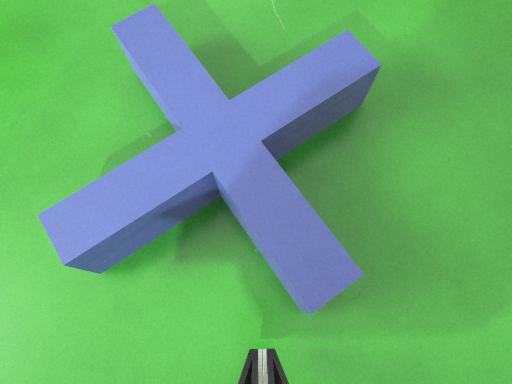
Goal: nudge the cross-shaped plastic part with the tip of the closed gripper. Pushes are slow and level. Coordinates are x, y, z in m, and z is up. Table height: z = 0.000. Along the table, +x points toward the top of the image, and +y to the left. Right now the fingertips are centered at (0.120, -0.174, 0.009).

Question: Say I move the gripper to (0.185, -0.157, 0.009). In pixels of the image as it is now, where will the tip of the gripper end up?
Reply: (214, 172)

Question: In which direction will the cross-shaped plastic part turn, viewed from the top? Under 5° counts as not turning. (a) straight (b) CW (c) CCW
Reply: a
